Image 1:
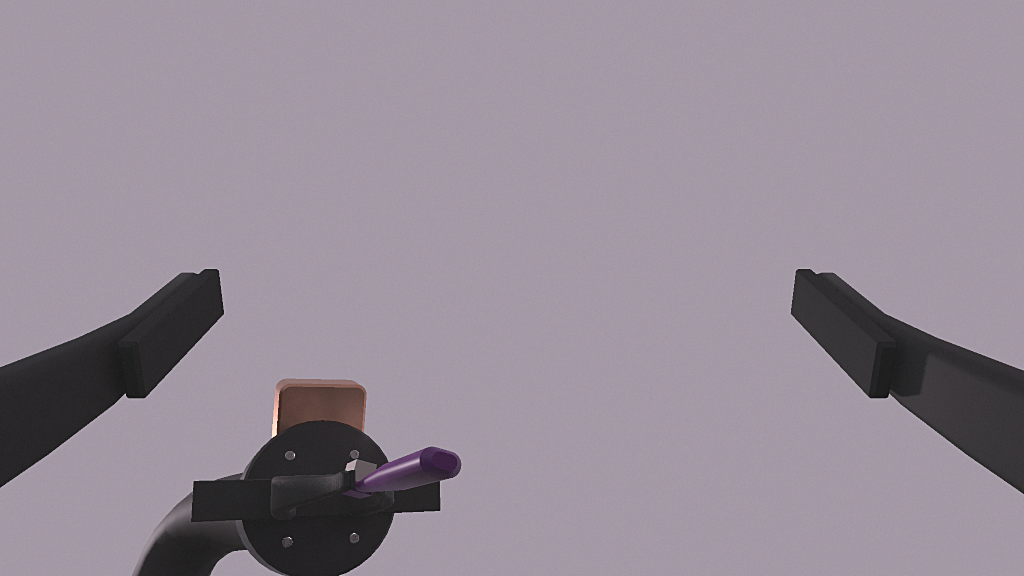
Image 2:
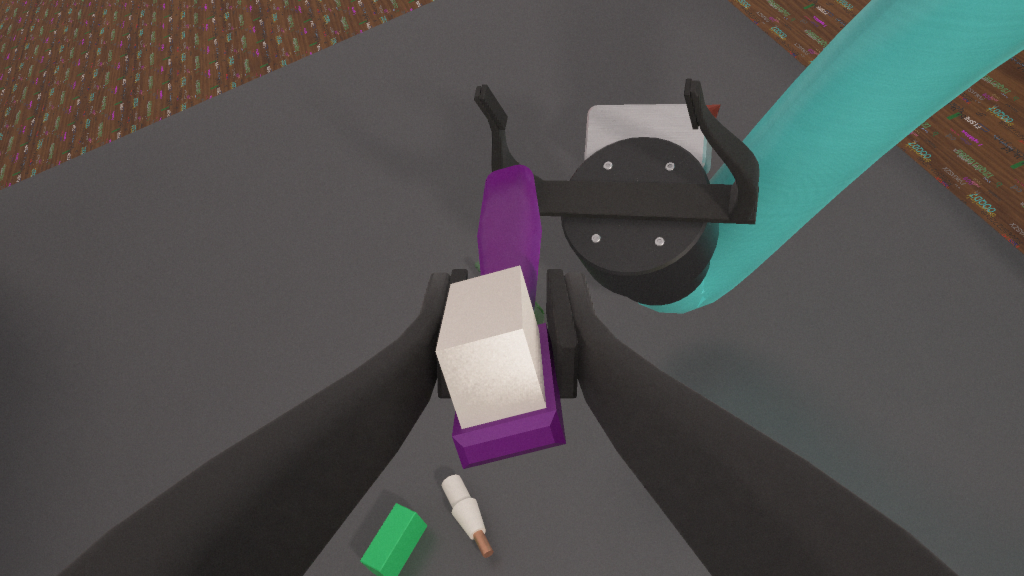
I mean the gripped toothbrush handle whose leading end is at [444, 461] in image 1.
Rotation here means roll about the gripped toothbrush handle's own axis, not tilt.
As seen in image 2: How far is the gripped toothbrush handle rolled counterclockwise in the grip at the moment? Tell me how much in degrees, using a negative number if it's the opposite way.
+16

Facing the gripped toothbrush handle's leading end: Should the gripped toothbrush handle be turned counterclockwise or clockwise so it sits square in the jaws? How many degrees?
counterclockwise, 16 degrees

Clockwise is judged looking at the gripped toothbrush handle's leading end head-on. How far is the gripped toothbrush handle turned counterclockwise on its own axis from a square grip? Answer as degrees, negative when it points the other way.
-16

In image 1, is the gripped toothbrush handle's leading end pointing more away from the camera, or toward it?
toward

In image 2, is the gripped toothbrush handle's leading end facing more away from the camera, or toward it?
away
